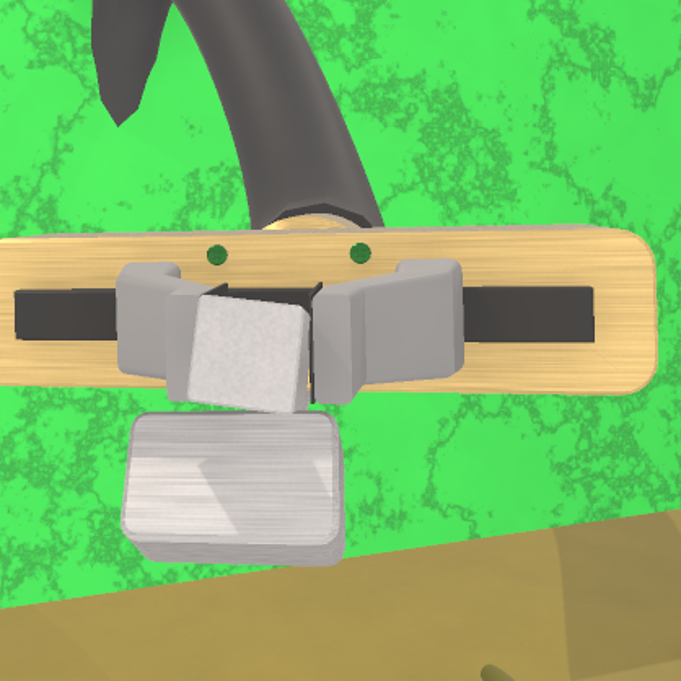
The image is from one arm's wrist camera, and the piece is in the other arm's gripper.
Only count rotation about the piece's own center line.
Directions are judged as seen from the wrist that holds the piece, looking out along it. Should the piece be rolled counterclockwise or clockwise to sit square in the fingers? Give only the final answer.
Clockwise
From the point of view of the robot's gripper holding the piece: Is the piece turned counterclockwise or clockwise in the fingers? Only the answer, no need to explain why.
Counterclockwise
